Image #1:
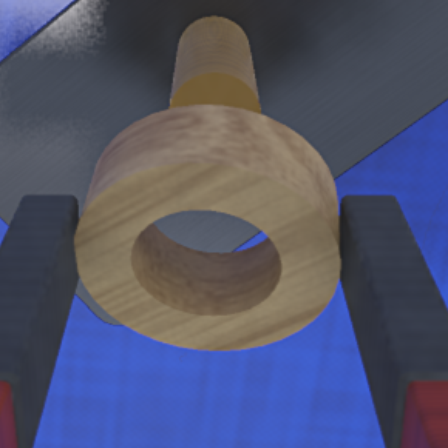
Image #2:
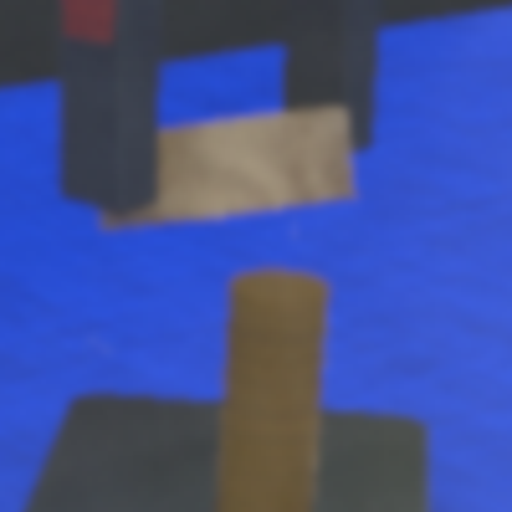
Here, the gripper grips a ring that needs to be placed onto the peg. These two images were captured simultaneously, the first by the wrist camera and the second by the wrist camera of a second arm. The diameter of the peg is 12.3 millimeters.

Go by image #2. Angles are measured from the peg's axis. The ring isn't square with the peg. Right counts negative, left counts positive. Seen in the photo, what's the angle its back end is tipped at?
10°

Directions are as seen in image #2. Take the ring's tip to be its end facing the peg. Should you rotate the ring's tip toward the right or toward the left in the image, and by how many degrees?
Toward the left, 10°

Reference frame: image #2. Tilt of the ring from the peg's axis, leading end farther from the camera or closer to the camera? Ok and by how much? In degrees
16 degrees closer

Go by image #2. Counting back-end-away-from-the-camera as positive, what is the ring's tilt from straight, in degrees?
16 degrees

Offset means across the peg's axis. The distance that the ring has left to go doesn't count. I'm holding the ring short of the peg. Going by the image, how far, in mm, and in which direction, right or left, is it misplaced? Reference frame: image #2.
6.9 mm, left

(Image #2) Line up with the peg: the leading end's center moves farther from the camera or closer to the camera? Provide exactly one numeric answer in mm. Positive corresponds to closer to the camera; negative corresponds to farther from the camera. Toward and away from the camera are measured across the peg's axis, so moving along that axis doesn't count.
6.4

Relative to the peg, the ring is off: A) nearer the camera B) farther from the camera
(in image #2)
B
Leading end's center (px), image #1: (213, 203)
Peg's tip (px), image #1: (214, 117)
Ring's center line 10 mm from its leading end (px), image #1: (206, 259)
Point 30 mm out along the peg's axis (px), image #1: (216, 213)
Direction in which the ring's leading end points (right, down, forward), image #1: [0.09, -0.62, 0.78]
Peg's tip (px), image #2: (279, 284)
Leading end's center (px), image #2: (227, 214)
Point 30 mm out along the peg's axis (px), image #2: (295, 39)
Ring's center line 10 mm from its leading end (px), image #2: (218, 133)
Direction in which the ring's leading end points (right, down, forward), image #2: [0.13, 0.98, 0.13]
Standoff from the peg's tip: 6.7 mm
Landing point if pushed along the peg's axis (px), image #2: (224, 266)
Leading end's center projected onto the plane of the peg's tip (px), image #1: (213, 182)

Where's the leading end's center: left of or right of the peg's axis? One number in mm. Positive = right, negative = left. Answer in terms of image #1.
-0.3
